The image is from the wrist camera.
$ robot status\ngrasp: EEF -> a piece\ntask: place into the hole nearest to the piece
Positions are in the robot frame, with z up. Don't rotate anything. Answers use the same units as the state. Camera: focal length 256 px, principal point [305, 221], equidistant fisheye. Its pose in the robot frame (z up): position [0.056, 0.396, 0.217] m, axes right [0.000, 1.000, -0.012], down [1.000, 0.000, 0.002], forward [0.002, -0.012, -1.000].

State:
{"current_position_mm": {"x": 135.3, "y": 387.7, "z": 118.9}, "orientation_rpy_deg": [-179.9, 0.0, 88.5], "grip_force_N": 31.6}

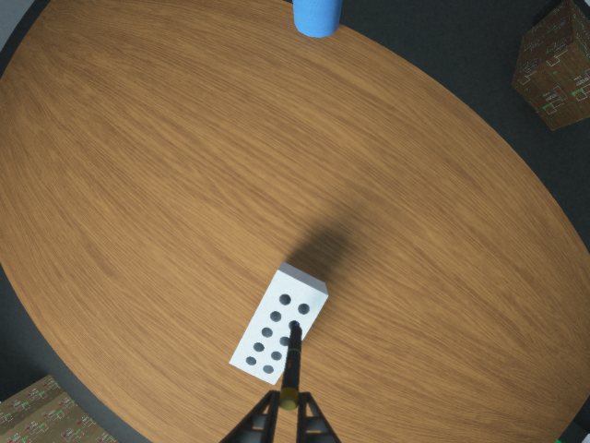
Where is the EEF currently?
{"x": 135.3, "y": 387.7, "z": 118.9}

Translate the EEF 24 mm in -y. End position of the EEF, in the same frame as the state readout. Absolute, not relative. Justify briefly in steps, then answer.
Now at {"x": 135.3, "y": 387.7, "z": 118.9}
Move by {"x": 0.0, "y": -24.0, "z": 0.0}
x: 135.3 + 0.0 = 135.3
y: 387.7 - 24.0 = 363.7
z: 118.9 + 0.0 = 118.9
=> {"x": 135.3, "y": 363.7, "z": 118.9}

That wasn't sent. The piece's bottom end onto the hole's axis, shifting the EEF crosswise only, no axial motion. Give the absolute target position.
{"x": 139.2, "y": 385.1, "z": 118.9}
